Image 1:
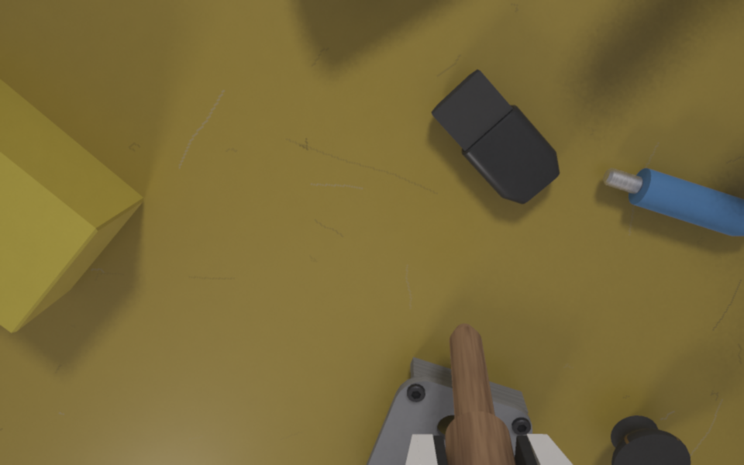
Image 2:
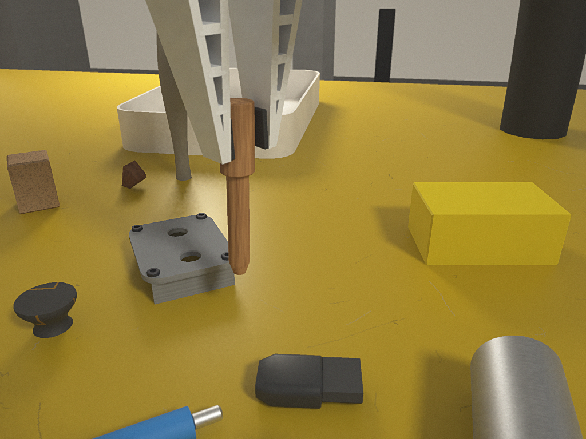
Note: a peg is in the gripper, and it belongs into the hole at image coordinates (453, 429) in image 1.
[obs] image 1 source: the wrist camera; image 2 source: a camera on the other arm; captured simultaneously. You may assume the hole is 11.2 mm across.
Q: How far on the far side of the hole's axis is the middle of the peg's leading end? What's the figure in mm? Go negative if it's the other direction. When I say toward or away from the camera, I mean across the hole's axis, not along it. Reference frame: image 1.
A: -43.4
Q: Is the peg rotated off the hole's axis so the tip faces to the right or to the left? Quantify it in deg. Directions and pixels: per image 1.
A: 2° right
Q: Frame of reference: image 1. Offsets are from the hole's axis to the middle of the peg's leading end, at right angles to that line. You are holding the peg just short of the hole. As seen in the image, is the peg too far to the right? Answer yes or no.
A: Yes
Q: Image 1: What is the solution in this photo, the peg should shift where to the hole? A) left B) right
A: A
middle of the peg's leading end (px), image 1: (464, 331)
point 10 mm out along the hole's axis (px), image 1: (455, 449)
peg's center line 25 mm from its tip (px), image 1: (470, 378)
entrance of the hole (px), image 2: (190, 255)
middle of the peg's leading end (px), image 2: (239, 271)
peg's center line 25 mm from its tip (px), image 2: (238, 222)
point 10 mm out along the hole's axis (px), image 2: (188, 239)
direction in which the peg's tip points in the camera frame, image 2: [-0.03, 0.91, 0.41]
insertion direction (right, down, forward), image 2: [0.00, 0.90, 0.44]
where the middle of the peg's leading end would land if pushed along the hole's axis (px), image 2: (240, 291)
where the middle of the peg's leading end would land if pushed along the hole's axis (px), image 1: (461, 315)
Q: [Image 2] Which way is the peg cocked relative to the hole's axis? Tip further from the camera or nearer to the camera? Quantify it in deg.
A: 1° nearer
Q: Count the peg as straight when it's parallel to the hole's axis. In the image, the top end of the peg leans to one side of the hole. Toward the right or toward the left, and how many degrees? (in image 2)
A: Toward the right, 2°
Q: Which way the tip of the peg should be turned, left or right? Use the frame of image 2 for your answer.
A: It should be turned to the right.
